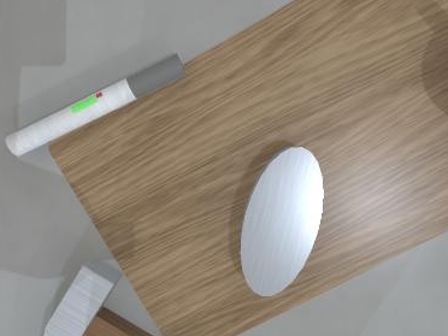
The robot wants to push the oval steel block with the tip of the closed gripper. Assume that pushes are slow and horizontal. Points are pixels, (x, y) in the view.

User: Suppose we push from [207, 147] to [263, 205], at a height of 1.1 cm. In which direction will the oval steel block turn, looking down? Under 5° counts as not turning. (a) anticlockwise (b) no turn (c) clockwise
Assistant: b
